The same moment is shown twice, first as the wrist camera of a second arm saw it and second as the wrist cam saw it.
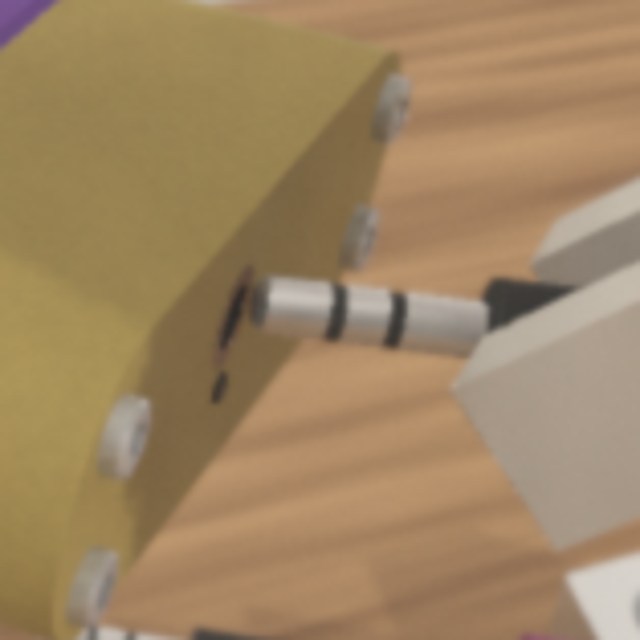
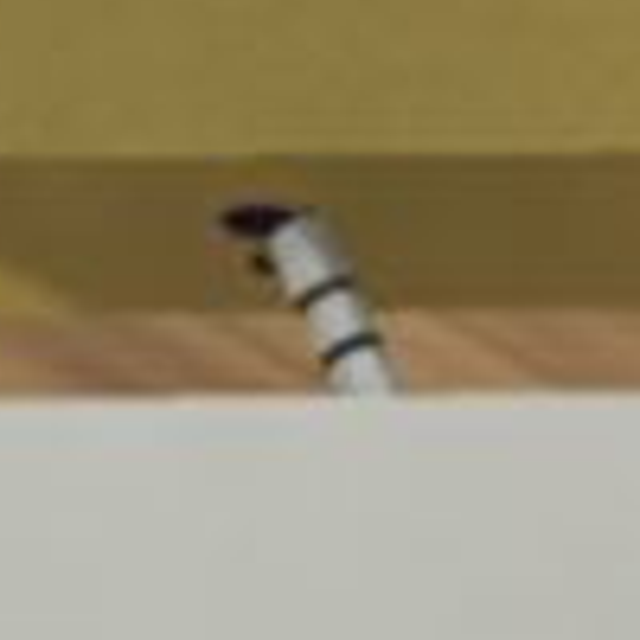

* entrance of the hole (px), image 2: x=259, y=221
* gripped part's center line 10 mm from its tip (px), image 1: x=420, y=324
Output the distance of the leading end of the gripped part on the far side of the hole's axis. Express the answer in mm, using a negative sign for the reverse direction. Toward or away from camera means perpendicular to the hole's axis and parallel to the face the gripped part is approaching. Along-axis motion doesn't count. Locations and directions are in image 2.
0
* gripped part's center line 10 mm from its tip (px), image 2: x=366, y=386
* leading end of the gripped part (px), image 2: x=295, y=229
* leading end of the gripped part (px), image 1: x=254, y=302
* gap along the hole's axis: 1 mm
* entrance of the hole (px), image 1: x=233, y=316
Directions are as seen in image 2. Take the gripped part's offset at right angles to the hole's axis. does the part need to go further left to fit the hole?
yes
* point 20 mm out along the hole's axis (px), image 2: x=244, y=576
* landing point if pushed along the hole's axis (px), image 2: x=295, y=218
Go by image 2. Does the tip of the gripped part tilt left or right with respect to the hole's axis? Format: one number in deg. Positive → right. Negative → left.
-23
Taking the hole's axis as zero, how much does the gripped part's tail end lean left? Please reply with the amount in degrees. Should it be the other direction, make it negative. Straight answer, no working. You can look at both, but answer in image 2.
-23
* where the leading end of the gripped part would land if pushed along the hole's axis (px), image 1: x=244, y=299
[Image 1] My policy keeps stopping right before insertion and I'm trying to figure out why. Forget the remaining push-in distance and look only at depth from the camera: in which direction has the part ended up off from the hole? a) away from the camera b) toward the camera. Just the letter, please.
a
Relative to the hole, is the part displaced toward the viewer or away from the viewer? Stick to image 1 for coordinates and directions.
Away from the viewer
